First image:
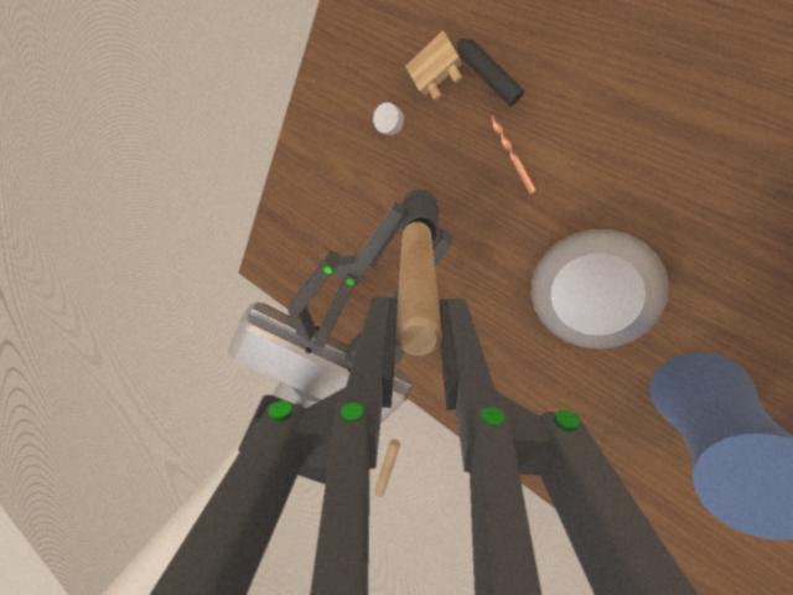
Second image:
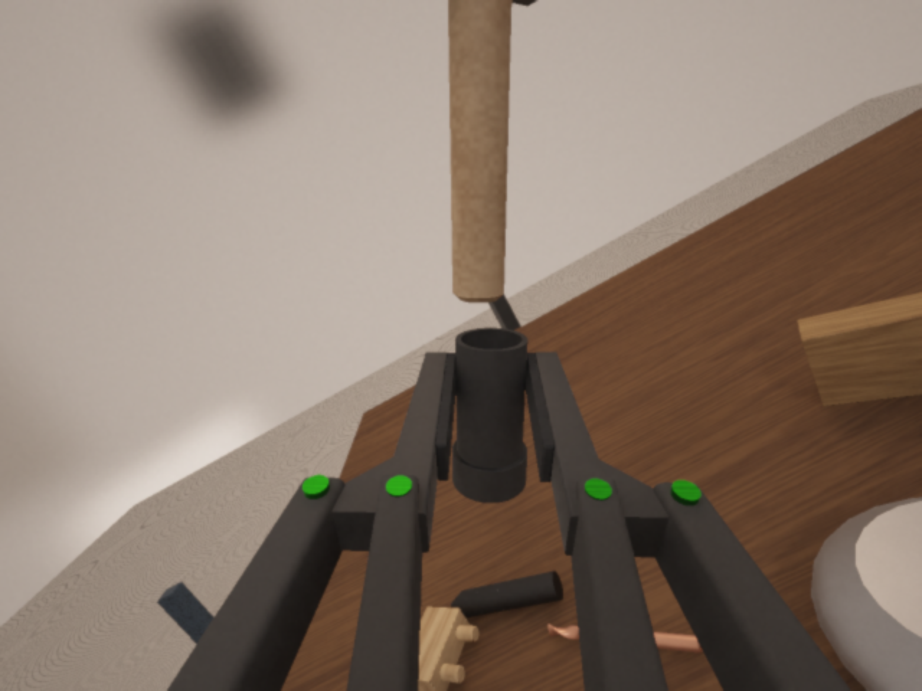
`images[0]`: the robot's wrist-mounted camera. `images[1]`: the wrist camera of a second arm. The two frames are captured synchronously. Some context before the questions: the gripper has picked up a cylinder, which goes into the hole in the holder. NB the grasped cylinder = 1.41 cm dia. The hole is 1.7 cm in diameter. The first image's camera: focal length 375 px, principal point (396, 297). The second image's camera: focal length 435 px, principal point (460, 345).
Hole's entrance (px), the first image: (420, 233)
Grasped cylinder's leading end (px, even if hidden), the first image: (416, 234)
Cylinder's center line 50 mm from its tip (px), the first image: (417, 281)
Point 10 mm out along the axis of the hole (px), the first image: (421, 240)
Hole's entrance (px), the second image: (491, 338)
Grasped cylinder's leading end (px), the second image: (478, 298)
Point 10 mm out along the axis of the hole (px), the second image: (491, 303)
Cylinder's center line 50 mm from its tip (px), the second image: (479, 90)
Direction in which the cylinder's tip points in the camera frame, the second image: [0.01, 0.94, 0.34]
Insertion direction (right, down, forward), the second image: [0.01, 0.94, 0.34]
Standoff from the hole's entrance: 1.10 cm
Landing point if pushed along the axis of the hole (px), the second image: (478, 336)
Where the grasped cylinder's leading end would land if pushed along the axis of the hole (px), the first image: (416, 227)
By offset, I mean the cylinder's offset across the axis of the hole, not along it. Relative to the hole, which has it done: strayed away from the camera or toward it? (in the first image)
toward
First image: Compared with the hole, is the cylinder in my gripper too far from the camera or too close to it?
It's too close to the camera.
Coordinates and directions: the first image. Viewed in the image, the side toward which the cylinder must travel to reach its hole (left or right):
Right
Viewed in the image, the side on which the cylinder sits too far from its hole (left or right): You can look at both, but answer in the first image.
Left
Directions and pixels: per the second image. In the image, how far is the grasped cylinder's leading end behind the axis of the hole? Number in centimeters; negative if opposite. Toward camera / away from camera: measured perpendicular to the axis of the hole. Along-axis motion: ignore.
+0.16
